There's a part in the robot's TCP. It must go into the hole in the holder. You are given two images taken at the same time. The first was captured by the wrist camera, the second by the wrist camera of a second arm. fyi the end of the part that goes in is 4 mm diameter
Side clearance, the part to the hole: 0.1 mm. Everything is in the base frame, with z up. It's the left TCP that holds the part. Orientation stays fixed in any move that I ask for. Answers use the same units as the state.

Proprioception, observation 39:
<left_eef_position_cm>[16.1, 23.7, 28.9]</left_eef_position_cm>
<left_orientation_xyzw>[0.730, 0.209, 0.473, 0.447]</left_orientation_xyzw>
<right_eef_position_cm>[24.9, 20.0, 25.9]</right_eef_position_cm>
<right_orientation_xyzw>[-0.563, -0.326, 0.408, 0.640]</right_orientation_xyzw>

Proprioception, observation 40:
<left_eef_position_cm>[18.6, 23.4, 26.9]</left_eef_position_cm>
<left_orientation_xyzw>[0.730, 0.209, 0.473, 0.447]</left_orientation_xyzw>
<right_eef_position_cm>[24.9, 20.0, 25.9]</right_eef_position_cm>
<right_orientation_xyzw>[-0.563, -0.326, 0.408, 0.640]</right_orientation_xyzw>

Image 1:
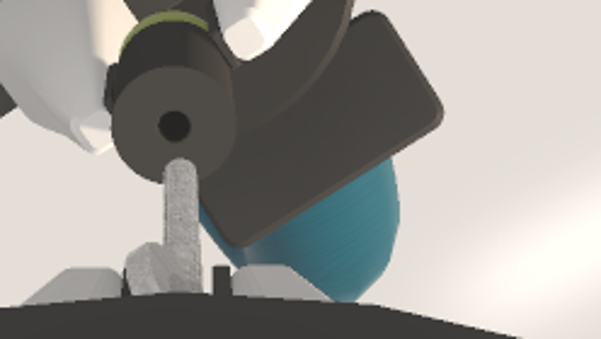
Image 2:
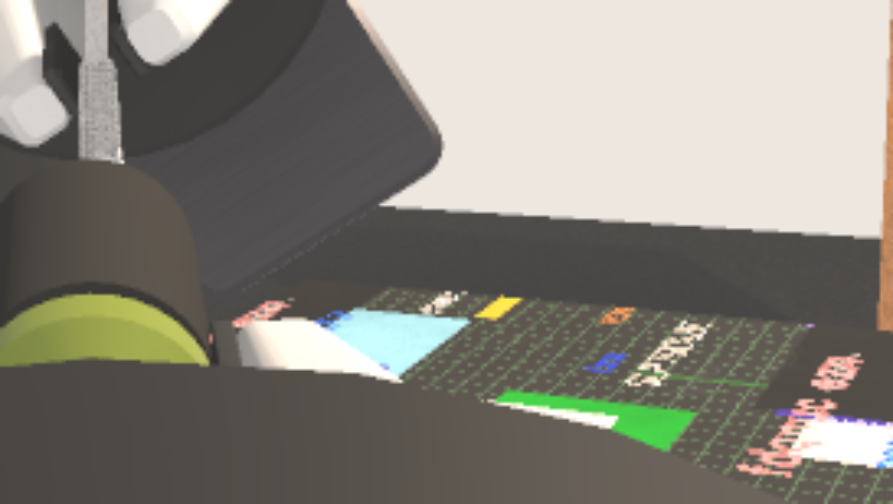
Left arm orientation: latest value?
[0.730, 0.209, 0.473, 0.447]
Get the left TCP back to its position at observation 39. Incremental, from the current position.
[-2.5, 0.3, 2.0]
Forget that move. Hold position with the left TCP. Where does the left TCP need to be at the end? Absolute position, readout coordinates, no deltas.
[18.6, 23.4, 26.9]
